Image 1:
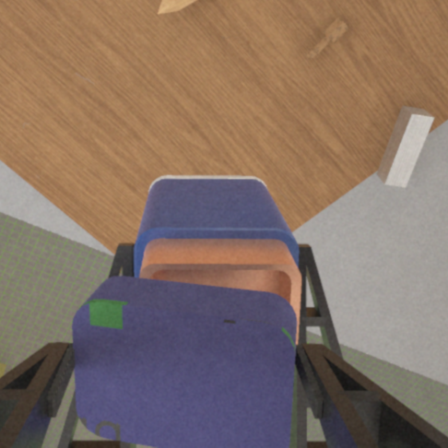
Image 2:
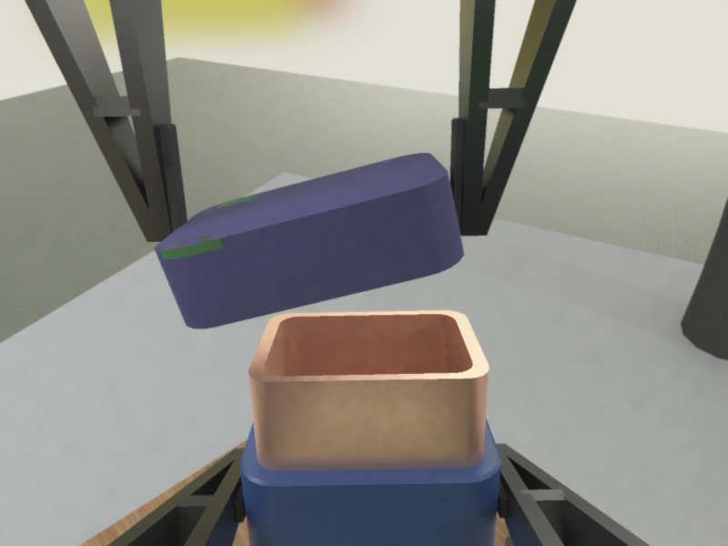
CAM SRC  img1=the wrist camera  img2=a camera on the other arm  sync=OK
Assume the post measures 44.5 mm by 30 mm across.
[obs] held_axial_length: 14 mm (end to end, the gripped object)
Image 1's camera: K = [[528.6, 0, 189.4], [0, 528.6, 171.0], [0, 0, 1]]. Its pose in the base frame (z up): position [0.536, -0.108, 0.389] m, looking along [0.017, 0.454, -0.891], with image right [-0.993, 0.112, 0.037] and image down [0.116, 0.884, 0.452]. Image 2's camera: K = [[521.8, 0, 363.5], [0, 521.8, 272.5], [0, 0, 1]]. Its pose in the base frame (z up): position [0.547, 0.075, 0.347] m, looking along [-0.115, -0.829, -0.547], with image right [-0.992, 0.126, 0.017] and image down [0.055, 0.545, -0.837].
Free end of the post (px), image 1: (219, 314)
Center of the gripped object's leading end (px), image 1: (192, 348)
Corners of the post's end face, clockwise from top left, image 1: (138, 263), (302, 264), (296, 362), (140, 362)
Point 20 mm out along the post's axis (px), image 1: (224, 354)
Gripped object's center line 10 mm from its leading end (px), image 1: (182, 372)
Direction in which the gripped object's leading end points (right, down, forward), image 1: [0.23, -0.23, 0.95]
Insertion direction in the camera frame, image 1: [0.00, -0.23, 0.97]
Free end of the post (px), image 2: (368, 341)
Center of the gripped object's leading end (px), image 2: (326, 266)
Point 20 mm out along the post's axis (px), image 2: (366, 247)
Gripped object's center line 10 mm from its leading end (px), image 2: (311, 217)
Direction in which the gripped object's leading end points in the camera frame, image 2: [0.25, 0.91, 0.33]
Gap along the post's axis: 16.5 mm
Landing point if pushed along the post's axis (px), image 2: (330, 343)
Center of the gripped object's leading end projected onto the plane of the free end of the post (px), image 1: (191, 316)
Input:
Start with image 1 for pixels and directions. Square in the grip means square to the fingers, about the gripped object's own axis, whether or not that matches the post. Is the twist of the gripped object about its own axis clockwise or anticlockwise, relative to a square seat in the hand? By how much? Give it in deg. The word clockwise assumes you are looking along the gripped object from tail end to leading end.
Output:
0°
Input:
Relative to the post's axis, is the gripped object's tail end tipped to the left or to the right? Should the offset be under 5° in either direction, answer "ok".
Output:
Left
